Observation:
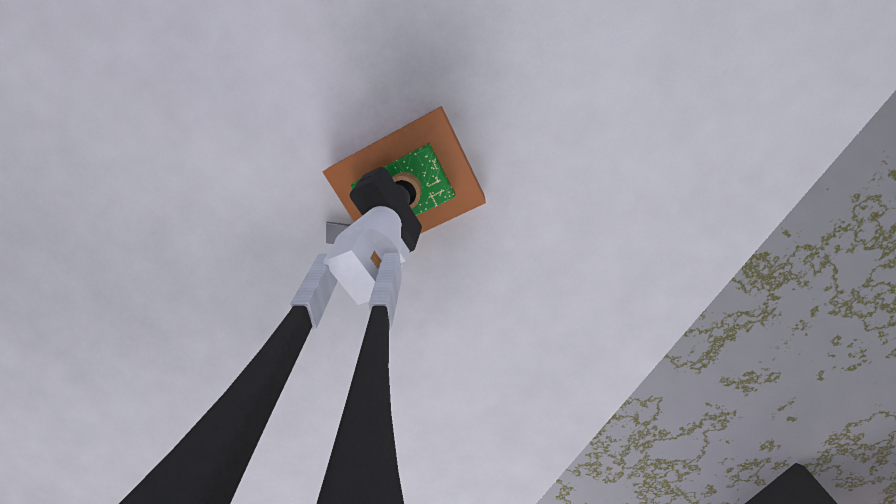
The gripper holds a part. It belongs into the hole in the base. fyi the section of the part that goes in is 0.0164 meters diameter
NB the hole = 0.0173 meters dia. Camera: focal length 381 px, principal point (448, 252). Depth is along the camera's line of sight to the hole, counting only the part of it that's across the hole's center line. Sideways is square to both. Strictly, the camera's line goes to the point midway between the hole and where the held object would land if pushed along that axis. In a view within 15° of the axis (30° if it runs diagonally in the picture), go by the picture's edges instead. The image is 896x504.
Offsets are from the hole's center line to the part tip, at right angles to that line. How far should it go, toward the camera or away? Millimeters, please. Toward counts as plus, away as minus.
-1.5 mm
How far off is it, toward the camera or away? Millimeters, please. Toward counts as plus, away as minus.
+1.5 mm
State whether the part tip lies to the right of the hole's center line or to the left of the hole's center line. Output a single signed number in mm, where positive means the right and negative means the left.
-2.3
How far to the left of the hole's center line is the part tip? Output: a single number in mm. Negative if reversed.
2.3
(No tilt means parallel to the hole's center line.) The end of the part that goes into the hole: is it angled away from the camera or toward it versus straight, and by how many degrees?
Toward the camera, 12°
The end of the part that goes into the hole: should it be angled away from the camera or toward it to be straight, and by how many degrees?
Away from the camera, 12°
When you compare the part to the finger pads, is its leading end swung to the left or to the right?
right
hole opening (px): (402, 193)
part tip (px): (396, 196)
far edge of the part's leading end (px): (391, 205)
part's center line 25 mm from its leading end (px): (386, 217)
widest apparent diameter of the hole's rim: 28 px
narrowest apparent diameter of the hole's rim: 26 px
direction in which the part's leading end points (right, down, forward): [0.12, -0.57, 0.81]
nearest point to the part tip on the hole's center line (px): (399, 200)
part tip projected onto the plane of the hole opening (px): (400, 189)
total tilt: 12 degrees
